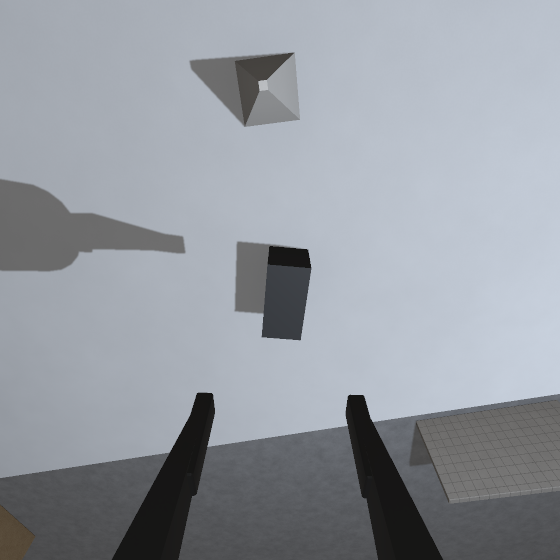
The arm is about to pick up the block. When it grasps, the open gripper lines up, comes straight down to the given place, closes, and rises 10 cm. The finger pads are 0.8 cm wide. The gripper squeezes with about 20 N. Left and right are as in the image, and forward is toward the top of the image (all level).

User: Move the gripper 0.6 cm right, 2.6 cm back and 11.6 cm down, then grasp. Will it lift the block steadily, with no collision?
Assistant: Yes.

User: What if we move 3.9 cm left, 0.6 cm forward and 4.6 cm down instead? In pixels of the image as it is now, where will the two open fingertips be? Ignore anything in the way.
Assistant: [152, 319] and [253, 321]

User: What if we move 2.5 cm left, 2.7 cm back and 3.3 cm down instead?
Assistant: [181, 387] and [280, 388]

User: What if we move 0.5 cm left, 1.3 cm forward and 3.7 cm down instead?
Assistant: [216, 319] and [324, 320]

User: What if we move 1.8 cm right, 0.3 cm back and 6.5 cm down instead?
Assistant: [269, 314] and [359, 315]

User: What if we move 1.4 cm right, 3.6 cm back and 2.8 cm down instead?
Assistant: [259, 408] and [358, 410]

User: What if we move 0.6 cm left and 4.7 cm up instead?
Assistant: [157, 550] and [355, 553]

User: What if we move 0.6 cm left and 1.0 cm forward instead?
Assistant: [194, 382] and [331, 384]
